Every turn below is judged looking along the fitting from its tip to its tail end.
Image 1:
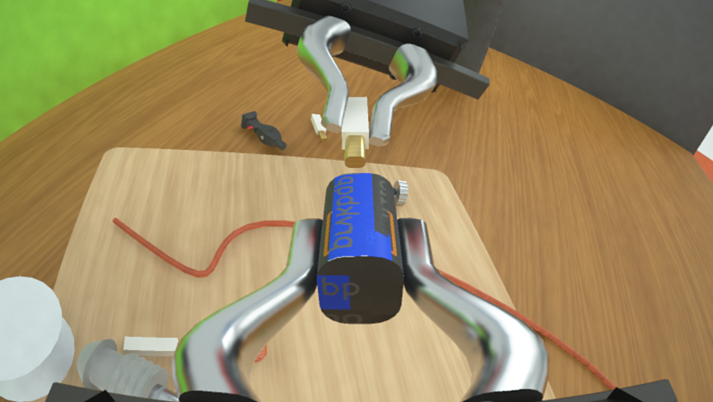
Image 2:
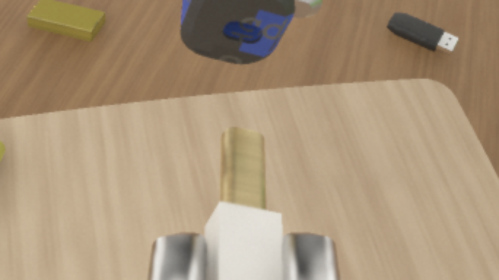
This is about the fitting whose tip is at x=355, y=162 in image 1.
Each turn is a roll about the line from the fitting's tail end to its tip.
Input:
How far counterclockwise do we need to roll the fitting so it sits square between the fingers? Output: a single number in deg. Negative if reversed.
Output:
-20.0
